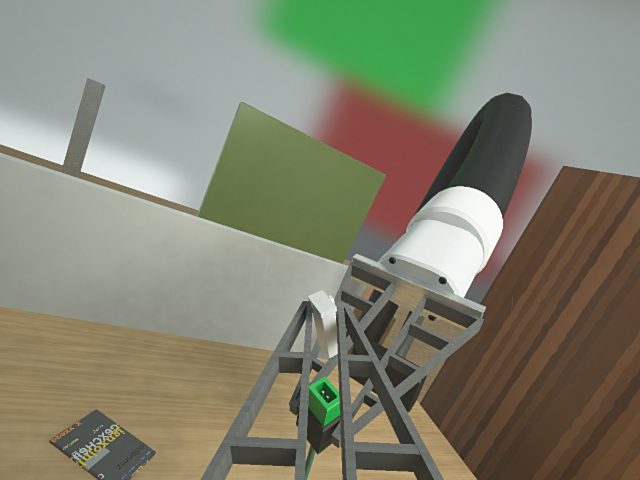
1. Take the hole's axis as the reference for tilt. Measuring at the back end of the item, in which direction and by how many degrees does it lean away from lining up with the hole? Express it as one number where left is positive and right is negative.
+14°
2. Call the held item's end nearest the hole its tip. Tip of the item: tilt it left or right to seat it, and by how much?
Left by 14°
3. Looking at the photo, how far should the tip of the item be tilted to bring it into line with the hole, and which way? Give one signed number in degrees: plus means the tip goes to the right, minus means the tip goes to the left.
-14°
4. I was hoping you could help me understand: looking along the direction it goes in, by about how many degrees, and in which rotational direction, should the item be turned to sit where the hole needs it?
13° counterclockwise
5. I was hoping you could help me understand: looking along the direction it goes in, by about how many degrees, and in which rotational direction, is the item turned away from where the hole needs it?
13° clockwise
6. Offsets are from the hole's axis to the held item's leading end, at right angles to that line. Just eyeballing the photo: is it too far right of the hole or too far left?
It's too far left.
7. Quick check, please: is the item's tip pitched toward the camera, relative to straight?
No
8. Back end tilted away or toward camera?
toward
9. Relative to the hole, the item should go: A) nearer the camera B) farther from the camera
B
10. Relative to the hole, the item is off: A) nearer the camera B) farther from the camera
A
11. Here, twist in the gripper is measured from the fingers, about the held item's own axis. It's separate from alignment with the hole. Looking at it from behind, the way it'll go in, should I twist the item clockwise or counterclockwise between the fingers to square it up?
clockwise
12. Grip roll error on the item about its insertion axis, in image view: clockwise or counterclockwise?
counterclockwise
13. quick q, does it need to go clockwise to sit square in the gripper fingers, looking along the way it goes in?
yes
